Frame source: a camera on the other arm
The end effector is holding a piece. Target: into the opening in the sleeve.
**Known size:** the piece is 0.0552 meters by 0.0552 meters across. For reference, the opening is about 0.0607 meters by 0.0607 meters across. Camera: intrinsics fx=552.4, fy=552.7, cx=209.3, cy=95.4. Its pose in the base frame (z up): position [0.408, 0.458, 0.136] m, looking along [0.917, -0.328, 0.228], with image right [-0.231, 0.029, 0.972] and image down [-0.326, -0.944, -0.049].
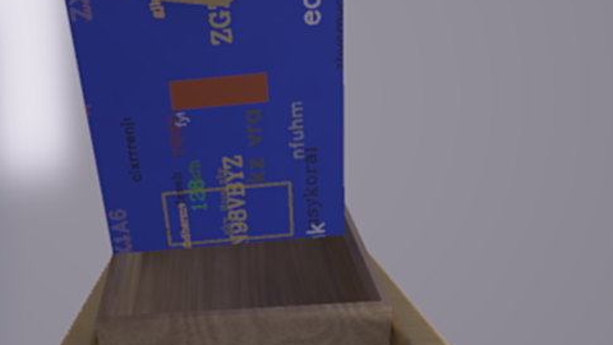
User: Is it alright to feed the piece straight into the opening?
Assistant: Not yet. Tilt the piece's rear end 2 degrees to the right, pivoting on its leading end. Move the piece 2.5 mm to the right and 2.9 mm toward the viewer. Then slide it straight in.
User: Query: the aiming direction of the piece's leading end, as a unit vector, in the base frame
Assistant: [0.01, -0.99, 0.13]
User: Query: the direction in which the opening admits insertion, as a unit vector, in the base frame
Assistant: [0.00, -1.00, 0.09]
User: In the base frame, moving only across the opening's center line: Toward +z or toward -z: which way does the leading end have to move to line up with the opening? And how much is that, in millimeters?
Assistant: +z, 1.7 mm
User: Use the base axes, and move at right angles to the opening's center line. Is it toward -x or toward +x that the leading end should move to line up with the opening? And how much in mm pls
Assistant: -x, 3.4 mm
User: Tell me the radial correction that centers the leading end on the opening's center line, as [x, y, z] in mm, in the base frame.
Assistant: [-3.4, 0.2, 1.7]
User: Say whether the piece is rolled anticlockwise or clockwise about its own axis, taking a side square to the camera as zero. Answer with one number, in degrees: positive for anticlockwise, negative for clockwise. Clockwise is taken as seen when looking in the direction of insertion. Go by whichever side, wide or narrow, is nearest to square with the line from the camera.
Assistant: -1
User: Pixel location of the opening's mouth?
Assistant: (235, 228)
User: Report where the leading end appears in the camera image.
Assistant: (224, 184)
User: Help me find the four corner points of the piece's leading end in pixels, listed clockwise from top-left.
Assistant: (138, 149), (304, 134), (344, 234), (112, 254)
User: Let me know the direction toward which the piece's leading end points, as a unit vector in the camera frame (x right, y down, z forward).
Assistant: [0.09, 0.93, 0.36]
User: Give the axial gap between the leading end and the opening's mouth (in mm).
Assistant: 12.8 mm
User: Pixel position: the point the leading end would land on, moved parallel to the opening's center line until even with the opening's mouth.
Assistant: (226, 223)
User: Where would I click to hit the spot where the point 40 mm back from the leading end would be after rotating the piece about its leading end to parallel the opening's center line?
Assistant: (216, 48)
